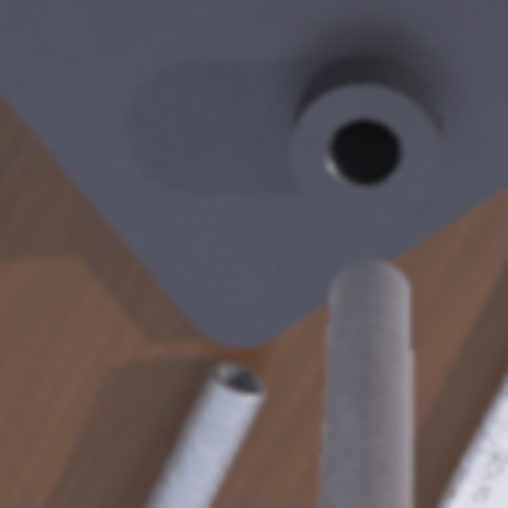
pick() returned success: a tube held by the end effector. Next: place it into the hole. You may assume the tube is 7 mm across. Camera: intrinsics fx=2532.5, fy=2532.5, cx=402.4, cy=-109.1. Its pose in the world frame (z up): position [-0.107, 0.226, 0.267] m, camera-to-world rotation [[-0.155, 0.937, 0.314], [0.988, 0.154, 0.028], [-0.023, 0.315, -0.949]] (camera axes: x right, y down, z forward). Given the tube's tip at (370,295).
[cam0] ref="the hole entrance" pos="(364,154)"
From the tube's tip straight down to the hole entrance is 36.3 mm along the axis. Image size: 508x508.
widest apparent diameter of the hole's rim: 72 px
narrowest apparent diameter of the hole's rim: 66 px
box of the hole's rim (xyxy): [328, 120, 401, 187]
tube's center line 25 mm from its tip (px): (366,454)
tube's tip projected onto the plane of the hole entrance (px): (382,127)
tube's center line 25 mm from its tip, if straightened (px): (359,445)
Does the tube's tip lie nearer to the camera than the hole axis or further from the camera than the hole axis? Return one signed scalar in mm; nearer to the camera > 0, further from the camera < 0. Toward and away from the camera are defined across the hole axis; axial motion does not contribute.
+3.1
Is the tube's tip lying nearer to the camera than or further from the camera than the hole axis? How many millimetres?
nearer, 3.1 mm
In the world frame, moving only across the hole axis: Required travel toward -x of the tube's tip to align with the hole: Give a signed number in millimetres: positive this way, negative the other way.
-3.2
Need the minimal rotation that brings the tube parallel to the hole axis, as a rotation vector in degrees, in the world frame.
[2, -2, 0]
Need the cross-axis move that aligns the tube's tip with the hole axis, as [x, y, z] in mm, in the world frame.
[3.2, -1.3, 0.0]
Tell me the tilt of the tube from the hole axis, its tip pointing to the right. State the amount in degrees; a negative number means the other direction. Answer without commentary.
-1
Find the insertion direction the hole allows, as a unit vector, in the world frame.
[0.00, 0.00, -1.00]
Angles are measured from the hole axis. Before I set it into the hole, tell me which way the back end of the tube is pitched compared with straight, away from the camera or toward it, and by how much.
Away from the camera by 2°
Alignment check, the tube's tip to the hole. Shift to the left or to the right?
left
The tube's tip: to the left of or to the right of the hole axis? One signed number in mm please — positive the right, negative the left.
+1.6
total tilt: 2 degrees
